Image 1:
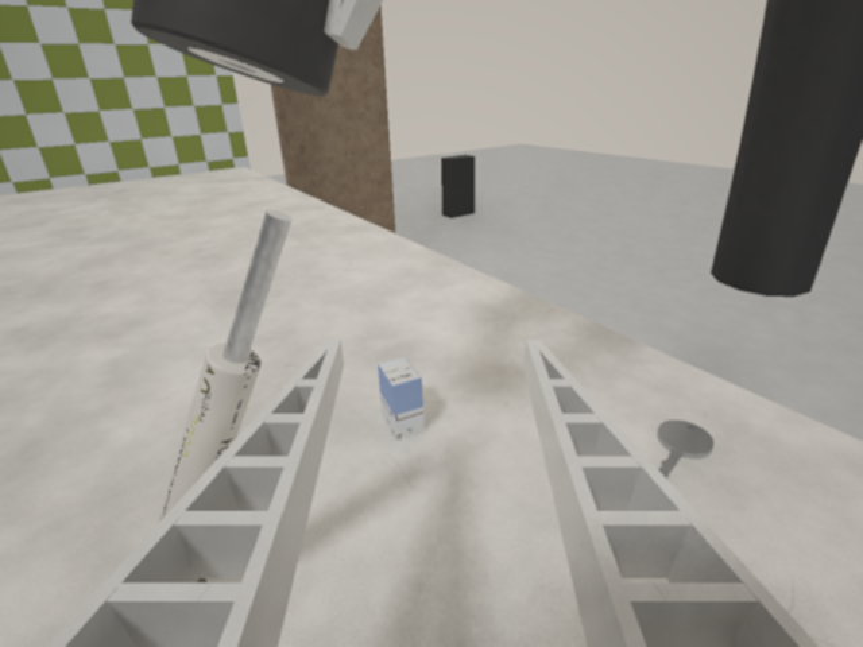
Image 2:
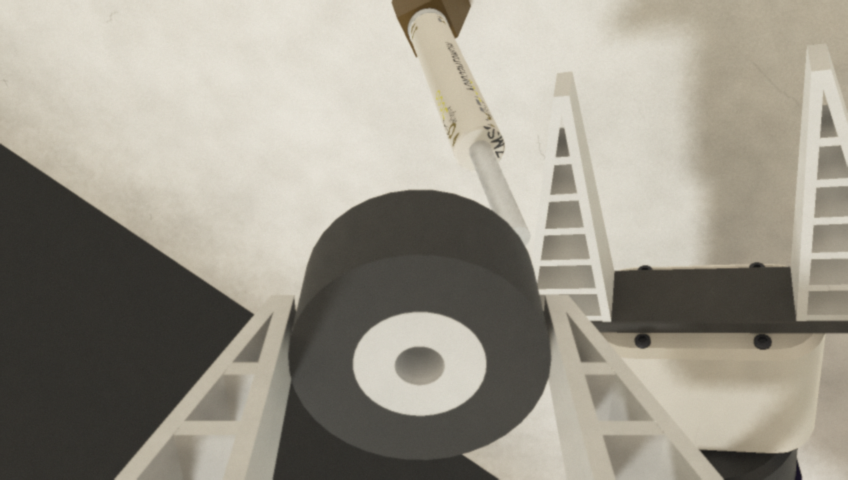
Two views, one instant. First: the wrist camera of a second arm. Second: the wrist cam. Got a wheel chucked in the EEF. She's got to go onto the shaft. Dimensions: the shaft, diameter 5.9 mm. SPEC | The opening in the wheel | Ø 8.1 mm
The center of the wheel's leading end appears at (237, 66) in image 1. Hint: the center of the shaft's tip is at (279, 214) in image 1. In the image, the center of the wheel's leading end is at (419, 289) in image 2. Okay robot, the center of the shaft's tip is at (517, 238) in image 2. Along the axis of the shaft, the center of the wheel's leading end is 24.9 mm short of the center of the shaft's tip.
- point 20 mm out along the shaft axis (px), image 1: (306, 128)
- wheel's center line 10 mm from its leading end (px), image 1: (245, 19)
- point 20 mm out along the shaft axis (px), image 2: (542, 296)
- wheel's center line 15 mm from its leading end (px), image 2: (419, 340)
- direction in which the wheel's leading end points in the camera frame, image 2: [0.00, -0.52, 0.86]
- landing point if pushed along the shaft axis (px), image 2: (402, 214)
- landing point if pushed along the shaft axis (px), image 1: (211, 168)
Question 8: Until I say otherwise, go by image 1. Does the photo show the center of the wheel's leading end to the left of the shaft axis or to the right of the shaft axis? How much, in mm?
17 mm left
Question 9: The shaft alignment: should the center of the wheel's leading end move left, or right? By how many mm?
17 mm right
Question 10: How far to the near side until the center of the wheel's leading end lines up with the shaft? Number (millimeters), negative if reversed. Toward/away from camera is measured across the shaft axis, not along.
+21
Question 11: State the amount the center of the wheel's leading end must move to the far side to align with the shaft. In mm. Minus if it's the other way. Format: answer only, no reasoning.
-21
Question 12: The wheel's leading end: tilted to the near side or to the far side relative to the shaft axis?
near side
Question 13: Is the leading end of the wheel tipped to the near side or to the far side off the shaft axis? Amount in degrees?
8 deg to the near side
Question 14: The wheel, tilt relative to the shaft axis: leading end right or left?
right
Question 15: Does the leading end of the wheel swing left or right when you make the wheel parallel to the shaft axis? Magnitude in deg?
5 deg left
